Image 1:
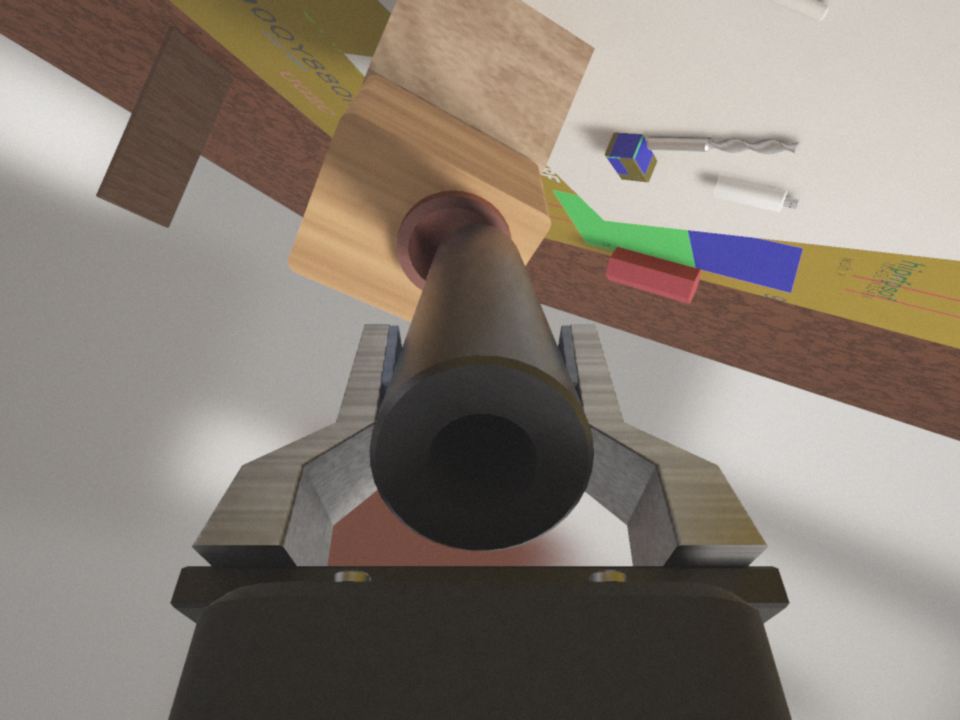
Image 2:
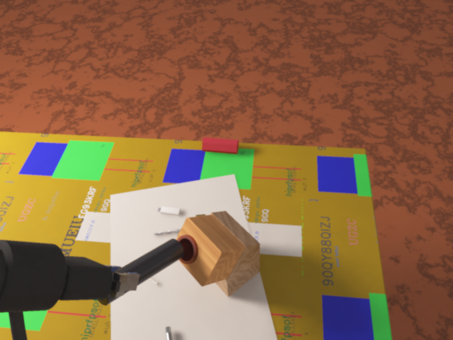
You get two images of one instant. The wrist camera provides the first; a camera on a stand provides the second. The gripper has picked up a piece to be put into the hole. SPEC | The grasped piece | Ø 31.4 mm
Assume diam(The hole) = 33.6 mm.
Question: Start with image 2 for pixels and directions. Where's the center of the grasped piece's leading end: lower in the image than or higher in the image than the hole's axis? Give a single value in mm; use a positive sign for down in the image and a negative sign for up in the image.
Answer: -4.3
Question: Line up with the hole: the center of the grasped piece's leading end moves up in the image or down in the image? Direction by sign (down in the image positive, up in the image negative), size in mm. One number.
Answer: 4.3
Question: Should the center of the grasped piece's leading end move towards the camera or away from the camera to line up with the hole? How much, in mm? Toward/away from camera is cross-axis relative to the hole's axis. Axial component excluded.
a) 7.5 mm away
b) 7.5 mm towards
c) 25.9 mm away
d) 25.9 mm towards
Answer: b
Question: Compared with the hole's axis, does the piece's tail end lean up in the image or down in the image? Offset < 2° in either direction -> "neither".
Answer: Down
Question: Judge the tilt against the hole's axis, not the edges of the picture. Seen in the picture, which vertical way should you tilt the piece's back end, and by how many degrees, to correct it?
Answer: Up, 16°
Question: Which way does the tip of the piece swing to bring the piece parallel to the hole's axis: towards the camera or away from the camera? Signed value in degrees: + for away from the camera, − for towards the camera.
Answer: 7
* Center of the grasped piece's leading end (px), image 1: (477,269)
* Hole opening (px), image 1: (454,251)
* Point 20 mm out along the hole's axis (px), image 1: (452,279)
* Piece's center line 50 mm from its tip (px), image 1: (478,307)
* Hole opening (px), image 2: (185,249)
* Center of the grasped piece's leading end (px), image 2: (176,248)
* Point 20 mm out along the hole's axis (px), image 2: (175,251)
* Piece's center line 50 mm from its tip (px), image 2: (149,264)
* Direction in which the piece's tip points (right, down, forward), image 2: [0.64, -0.31, 0.70]
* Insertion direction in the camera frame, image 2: [0.64, -0.01, 0.77]
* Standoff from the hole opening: 10.4 mm
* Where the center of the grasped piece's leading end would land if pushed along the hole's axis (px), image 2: (181,247)
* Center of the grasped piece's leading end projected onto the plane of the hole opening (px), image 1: (477,255)
